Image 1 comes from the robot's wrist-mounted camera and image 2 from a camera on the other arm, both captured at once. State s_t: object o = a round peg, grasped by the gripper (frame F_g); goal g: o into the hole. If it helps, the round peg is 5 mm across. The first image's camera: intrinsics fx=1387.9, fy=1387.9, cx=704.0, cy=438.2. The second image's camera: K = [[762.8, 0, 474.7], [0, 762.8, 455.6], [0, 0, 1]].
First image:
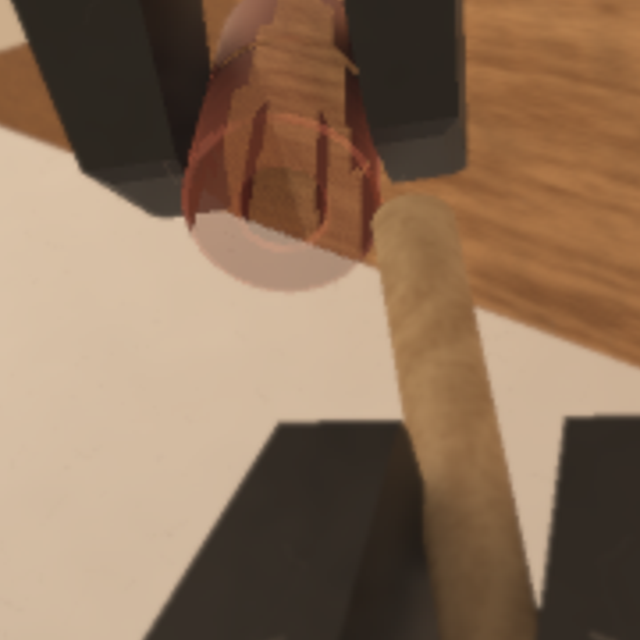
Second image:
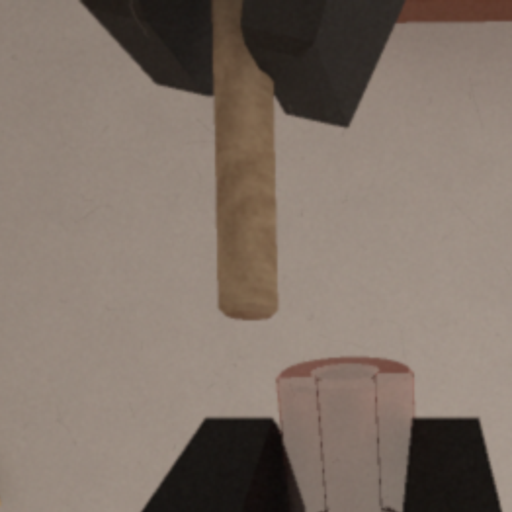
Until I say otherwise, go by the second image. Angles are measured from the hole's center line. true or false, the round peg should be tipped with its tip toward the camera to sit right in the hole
false
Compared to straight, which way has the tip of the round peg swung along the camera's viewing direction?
Toward the camera
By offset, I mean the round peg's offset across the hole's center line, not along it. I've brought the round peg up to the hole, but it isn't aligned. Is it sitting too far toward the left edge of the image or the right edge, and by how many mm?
The left edge, 8 mm
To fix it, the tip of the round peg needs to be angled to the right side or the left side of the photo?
It needs to be angled to the right side.
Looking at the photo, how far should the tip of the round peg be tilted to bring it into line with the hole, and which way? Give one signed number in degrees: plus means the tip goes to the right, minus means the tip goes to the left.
3°
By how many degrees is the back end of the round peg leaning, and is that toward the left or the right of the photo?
3°, toward the right.
